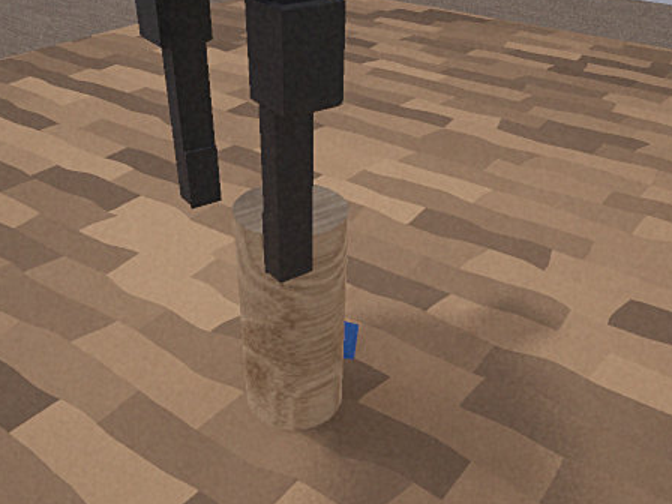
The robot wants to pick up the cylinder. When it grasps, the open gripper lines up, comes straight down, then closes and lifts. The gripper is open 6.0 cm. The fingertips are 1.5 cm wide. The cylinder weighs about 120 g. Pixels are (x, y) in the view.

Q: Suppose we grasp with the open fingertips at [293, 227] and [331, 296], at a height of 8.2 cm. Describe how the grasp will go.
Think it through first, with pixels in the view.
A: Way in: clear.
The fingers overlap it by 2.7 cm from their tips.
Width at the pads: 4.8 cm
Once gripped, the pads press on it about 5° from head-on.
Weight: about 120 g
Center of mass: [292, 311], 0.9 cm horizontally from the middle of where it's gripped
The pads can hold that.
Answer: It's held firmly, and lifts cleanly.
